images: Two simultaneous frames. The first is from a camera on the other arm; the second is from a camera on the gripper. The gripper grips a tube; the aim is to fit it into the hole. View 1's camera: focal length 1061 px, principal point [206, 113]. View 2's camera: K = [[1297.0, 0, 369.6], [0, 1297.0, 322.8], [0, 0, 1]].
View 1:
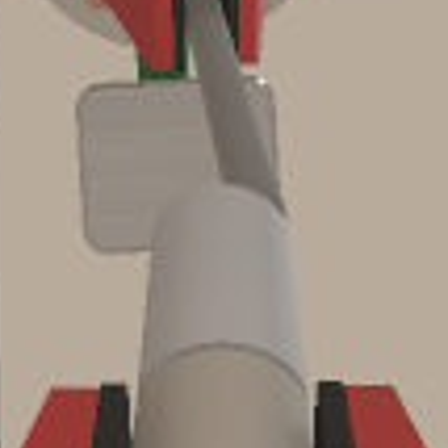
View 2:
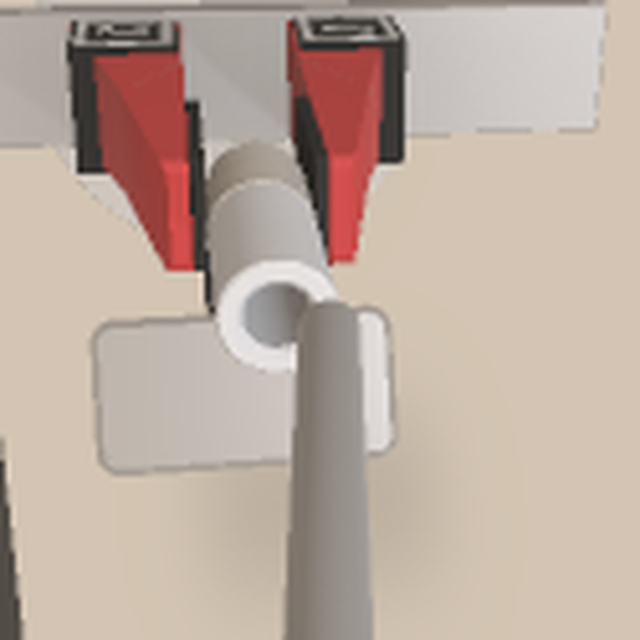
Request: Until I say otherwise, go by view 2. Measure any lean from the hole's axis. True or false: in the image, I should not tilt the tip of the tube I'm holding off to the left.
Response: False

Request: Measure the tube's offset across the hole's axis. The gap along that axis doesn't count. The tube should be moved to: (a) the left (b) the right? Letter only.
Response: a

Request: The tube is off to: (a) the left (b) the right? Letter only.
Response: b

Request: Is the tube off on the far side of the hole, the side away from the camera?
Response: No
